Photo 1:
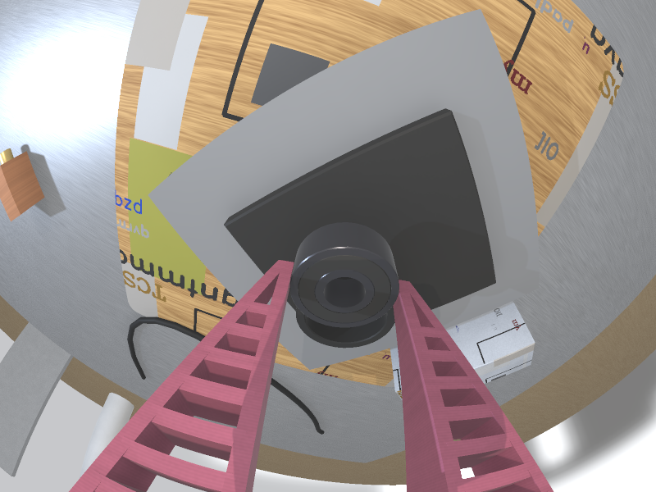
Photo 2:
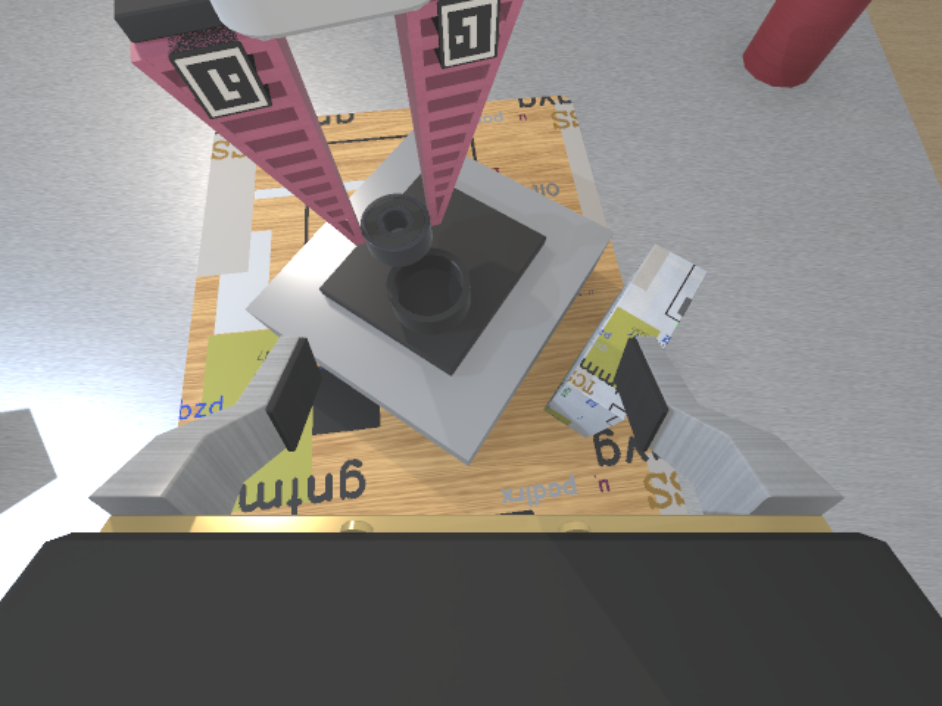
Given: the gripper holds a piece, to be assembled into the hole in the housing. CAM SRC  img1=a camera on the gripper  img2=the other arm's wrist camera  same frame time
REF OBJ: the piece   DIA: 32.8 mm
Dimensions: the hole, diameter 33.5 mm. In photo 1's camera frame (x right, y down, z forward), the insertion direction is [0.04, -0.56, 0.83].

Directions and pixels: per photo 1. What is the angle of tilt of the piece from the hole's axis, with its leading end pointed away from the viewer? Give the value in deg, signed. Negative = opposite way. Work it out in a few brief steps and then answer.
Leading end at (344, 265)
10 mm back along its center line: (344, 285)
If it were straight, that would be at (344, 285)
The difference has a component of 0.0 px away from the viewer
At about 2.43 px/mm, that's 0.0 / 2.43 = 0.0 mm
Its rear end leans asin(0.0 / 10) = 0° that way
Answer: 0
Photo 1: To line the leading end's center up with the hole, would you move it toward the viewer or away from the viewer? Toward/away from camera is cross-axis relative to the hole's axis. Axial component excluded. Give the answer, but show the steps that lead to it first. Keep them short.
Photo 1: leading end at (344, 265), hole at (346, 318)
Photo 2: leading end at (399, 238), hole at (428, 283)
Let g be the gap along the axis, d the offset away from photo 1's camera, and s the offset to the right in photo 1
s ≈ -0.5 mm
In photo 1 it looks -17.7 mm out along the axis: 0.75 g + 0.66 d = -17.7
In photo 2 it looks 24.6 mm out along the axis: 0.5 g - 0.82 d + 0.27 s = 24.6
Solving: g = 1.9 mm, d = -29.0 mm
Answer: Away
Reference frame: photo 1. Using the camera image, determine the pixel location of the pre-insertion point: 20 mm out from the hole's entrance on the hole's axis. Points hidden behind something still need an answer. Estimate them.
(346, 360)
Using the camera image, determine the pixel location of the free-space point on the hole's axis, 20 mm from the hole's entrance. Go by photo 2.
(424, 261)
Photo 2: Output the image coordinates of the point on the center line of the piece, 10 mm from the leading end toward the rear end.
(396, 225)
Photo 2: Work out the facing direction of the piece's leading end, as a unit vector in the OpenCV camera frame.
[0.00, 0.33, 0.94]
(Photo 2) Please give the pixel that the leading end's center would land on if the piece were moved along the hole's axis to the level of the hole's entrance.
(400, 240)
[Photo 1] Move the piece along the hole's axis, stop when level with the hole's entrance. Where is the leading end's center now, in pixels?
(344, 261)
